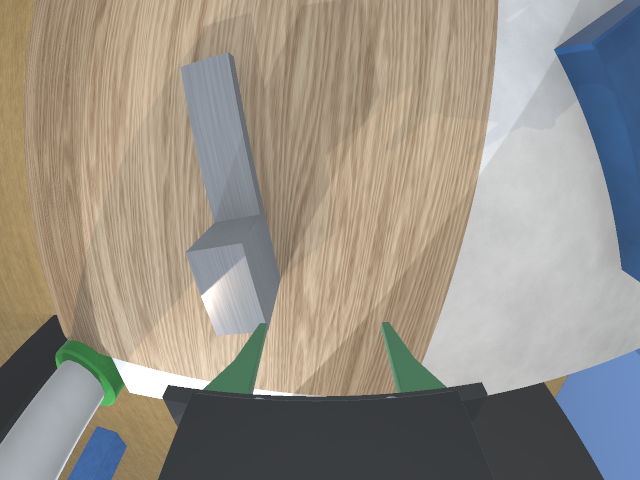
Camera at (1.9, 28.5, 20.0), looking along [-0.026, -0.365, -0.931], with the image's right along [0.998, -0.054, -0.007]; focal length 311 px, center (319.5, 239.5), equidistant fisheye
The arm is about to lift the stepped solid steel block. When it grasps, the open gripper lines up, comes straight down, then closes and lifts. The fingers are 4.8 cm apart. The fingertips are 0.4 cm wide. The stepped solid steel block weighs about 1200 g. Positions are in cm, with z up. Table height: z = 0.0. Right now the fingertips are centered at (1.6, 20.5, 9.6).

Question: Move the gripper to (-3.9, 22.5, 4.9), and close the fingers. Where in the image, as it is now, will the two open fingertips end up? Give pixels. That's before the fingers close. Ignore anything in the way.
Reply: (182, 246) and (264, 245)

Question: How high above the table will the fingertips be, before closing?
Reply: 4.9 cm

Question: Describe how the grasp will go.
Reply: It's held firmly, and lifts cleanly.

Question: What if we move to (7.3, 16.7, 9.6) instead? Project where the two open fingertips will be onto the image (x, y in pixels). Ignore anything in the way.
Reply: (395, 380) and (481, 370)

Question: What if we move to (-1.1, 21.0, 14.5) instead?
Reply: (161, 401) and (313, 416)
